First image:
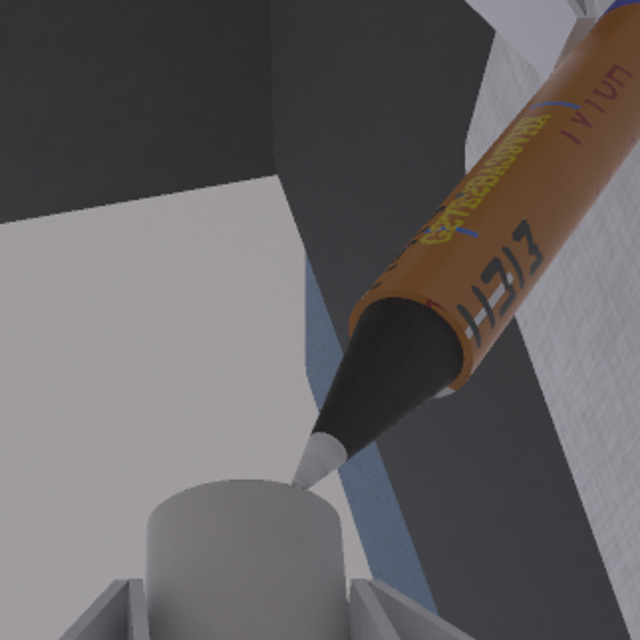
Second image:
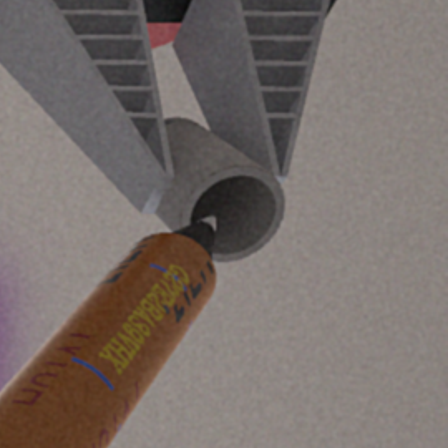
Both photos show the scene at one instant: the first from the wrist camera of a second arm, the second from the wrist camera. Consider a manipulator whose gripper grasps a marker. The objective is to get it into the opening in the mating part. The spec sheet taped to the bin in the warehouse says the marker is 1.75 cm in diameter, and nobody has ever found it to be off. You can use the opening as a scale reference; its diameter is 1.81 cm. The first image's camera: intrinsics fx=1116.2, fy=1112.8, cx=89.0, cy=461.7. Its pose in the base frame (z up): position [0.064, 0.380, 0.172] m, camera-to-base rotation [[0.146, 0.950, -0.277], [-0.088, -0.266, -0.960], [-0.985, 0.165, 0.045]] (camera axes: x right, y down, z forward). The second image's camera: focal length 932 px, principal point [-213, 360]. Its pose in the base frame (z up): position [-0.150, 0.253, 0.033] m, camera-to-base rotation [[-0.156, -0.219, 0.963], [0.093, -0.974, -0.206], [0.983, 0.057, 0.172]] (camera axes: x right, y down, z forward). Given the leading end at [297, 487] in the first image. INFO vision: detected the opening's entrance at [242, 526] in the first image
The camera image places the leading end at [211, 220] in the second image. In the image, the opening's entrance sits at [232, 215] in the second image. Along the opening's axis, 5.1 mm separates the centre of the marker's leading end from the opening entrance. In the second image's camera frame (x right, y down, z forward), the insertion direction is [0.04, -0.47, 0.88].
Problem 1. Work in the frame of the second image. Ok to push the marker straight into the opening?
No. Tilt the marker's rear end 34 degrees right and 5 degrees toward the top of the picture, pivoting on its leading end. Move the marker 7 mm right and 1 mm toward the bottom of the picture. Then push it straight in.
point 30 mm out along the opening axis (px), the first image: [236, 324]
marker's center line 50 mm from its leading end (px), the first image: [474, 261]
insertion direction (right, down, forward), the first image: [-0.05, 0.85, -0.52]
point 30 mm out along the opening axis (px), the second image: [293, 268]
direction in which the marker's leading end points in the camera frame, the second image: [0.59, -0.46, 0.67]
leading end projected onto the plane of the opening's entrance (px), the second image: [203, 212]
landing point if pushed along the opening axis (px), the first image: [299, 525]
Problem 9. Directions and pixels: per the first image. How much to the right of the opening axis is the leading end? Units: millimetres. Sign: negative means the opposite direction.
7
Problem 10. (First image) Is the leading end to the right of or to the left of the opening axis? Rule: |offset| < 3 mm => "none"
right
